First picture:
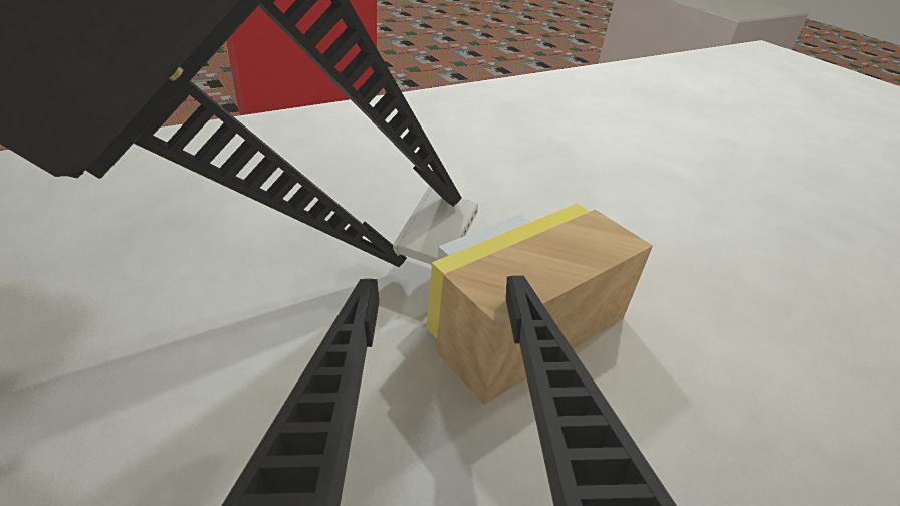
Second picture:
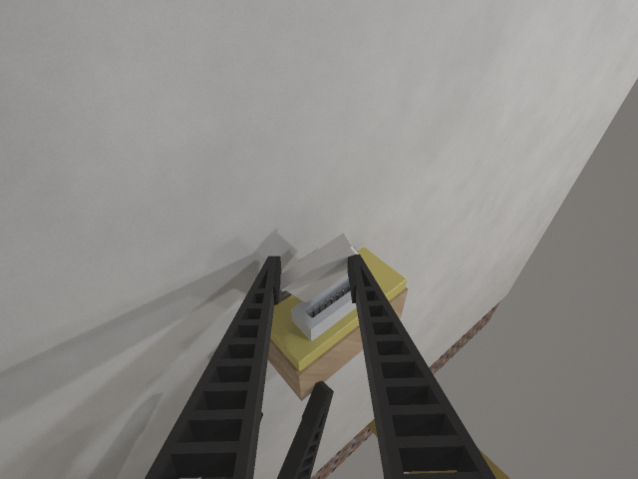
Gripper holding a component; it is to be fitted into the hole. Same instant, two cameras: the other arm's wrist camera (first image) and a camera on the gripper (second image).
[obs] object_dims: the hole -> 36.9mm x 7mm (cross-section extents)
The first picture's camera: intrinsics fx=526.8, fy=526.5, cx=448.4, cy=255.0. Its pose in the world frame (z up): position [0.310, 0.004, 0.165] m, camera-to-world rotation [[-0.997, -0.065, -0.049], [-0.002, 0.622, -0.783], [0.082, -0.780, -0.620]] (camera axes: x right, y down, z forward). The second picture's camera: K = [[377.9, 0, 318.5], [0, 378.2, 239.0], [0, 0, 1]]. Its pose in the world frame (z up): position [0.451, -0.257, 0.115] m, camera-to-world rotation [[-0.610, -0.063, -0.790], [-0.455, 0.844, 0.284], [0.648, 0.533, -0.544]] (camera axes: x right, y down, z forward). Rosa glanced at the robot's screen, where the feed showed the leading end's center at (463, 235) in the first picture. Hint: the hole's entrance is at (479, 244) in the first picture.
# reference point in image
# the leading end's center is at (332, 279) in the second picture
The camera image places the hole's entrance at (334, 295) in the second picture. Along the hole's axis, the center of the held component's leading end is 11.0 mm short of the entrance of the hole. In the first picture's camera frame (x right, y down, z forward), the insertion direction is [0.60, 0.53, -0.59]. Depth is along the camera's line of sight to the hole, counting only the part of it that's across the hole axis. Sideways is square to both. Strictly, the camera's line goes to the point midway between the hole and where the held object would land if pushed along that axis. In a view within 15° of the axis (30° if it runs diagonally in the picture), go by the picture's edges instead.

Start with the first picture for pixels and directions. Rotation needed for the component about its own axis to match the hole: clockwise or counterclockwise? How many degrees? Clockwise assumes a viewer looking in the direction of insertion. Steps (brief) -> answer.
Across its leading end, its midline runs from (446, 266) to (478, 207)
Matched to the hole, that would run from (446, 257) to (477, 215)
So it's rolled about 18° clockwise
Final answer: 18 deg counterclockwise

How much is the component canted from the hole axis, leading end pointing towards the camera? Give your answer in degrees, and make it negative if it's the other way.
-21

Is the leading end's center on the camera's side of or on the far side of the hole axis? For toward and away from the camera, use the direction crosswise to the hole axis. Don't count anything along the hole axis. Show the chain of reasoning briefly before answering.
The first picture: leading end at (463, 235), hole at (479, 244)
The second picture: leading end at (332, 279), hole at (334, 295)
Let g be the gap along the axis, d the offset away from the first picture's camera, and s the offset downward in the first picture
s ≈ 1.6 mm
In the first picture it looks 8.1 mm out along the axis: 0.82 g - 0.57 d = 8.1
In the second picture it looks 8.0 mm out along the axis: 0.6 g + 0.8 d - 0.01 s = 8.0
Solving: g = 11.1 mm, d = 1.7 mm
Final answer: Far side

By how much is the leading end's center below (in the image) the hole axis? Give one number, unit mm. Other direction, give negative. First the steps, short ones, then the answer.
Leading end at (463, 235), hole at (479, 244)
Gap along the axis ≈ 11.0 mm
Pushed straight in, it lands at (478, 248)
Its miss has a component of 3.7 px down in the image
Scale that way ≈ 2.28 px/mm
Offset = 3.7 / 2.28 = 1.6 mm
Final answer: 1.6

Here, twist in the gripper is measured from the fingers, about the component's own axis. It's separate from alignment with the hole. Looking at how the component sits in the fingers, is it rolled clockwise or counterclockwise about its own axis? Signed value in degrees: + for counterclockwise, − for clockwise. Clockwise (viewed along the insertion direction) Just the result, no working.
25

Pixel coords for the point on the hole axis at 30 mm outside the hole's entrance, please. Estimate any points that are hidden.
(438, 211)

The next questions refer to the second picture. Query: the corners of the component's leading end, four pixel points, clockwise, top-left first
(300, 292), (358, 254), (365, 264), (305, 303)

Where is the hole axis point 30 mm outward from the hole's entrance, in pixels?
(335, 256)

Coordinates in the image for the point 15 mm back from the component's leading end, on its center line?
(321, 269)

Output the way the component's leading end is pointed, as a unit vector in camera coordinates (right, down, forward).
[0.38, 0.40, 0.84]

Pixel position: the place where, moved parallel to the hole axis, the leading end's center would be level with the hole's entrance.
(331, 292)

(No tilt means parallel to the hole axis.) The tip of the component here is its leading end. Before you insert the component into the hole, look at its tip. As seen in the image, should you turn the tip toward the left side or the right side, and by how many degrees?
The left side, 21 degrees

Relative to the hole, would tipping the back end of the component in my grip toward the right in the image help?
Yes
